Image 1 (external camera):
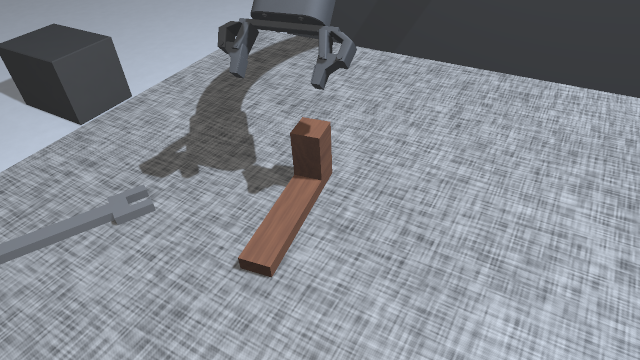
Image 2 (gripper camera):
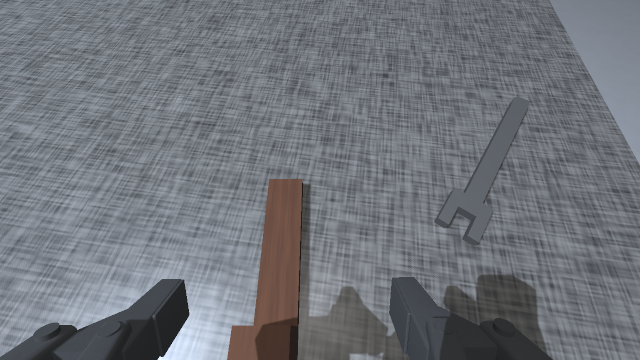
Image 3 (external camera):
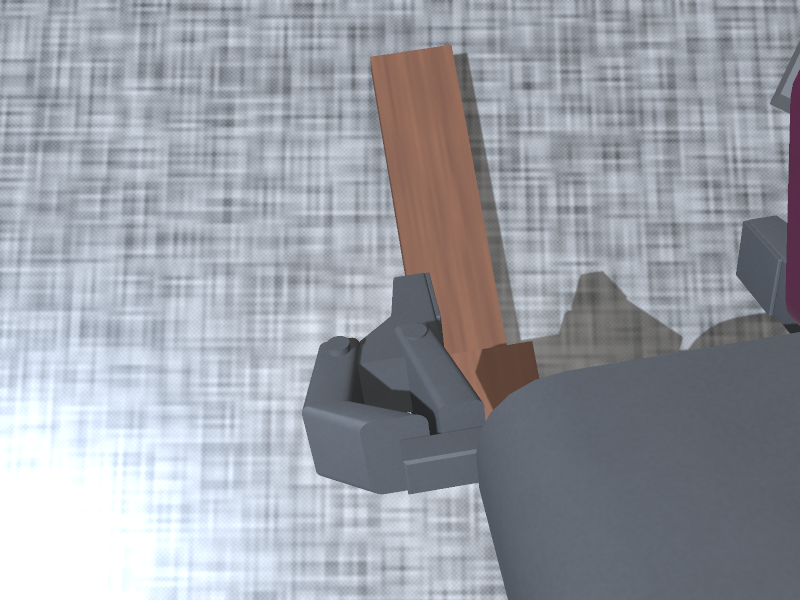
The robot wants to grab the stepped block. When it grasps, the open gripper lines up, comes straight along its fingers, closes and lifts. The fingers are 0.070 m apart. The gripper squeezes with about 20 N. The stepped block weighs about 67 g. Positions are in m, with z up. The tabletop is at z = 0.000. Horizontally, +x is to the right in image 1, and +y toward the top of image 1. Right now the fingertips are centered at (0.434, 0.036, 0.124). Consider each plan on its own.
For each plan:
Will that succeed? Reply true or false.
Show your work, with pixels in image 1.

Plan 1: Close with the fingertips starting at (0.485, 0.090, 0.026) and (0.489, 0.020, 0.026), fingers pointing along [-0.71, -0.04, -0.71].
Open fingertips: (334, 137) and (340, 177)
Their height above the table: 0.026 m
Way in: clear.
Between the pads: nothing. They close 0.001 m short of it.
Answer: false

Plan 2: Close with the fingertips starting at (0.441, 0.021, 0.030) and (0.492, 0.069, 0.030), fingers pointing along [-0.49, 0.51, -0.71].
Open fingertips: (292, 174) and (341, 144)
Their height above the table: 0.030 m
Way in: clear.
The fingers overlap it by 0.025 m from their tips.
Width at the pads: 0.035 m
Once gripped, the pads press on it about 10° from head-on.
Weight: about 67 g
Center of mass: (300, 182)
The pads can hold that.
Answer: true

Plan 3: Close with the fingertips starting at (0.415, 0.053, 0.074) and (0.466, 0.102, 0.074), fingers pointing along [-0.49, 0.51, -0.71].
Open fingertips: (263, 120) and (315, 94)
Their height above the table: 0.074 m
Way in: clear.
Between the pads: nothing. They close 0.009 m to the side of it.
Answer: false

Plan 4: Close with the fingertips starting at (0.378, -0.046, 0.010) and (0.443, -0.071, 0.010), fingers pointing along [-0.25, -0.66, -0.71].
Open fingertips: (220, 241) and (291, 260)
Their height above the table: 0.010 m
Way in: clear.
The fingers overlap it by 0.012 m from their tips.
Width at the pads: 0.030 m
Once gripped, the pads press on it about 5° from head-on.
Weight: about 67 g
Center of mass: (300, 182)
The pads can hold that.
Answer: true

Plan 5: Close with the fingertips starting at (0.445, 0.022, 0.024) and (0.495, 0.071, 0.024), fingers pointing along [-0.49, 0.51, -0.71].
Open fingertips: (296, 178) and (344, 147)
Their height above the table: 0.024 m
Way in: clear.
The fingers overlap it by 0.023 m from their tips.
Width at the pads: 0.034 m
Once gripped, the pads press on it about 10° from head-on.
Weight: about 67 g
Center of mass: (300, 182)
The pads can hold that.
Answer: true

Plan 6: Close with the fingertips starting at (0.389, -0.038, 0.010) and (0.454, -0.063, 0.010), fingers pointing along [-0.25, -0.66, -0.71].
Open fingertips: (233, 234) and (304, 253)
Their height above the table: 0.010 m
Way in: clear.
The fingers overlap it by 0.013 m from their tips.
Width at the pads: 0.030 m
Once gripped, the pads press on it head-on.
Weight: about 67 g
Center of mass: (300, 182)
The pads can hold that.
Answer: true
